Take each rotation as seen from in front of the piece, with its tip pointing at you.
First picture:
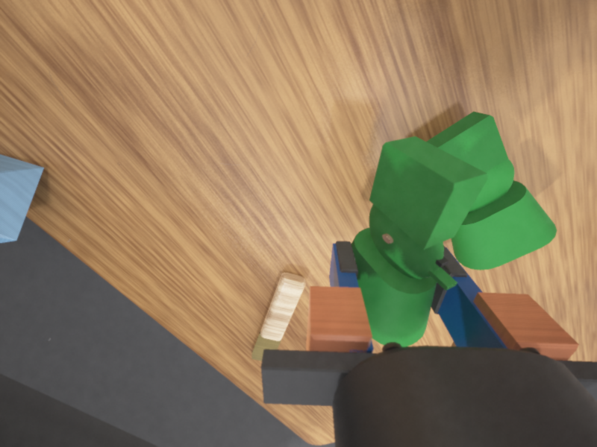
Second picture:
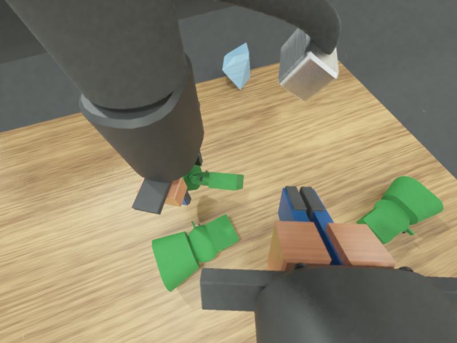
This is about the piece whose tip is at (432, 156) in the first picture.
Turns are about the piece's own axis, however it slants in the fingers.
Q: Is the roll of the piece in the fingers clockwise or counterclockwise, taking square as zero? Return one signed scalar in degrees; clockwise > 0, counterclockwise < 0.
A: -27
